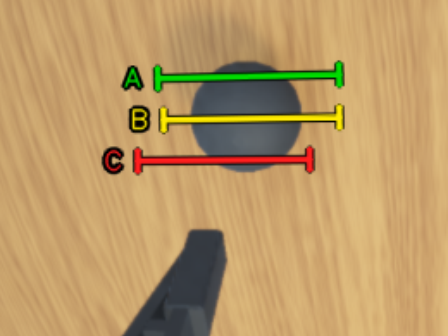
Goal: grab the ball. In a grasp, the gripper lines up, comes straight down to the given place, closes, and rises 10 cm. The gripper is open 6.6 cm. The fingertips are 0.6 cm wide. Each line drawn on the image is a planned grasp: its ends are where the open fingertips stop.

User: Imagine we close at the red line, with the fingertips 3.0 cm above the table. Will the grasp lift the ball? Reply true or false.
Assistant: false
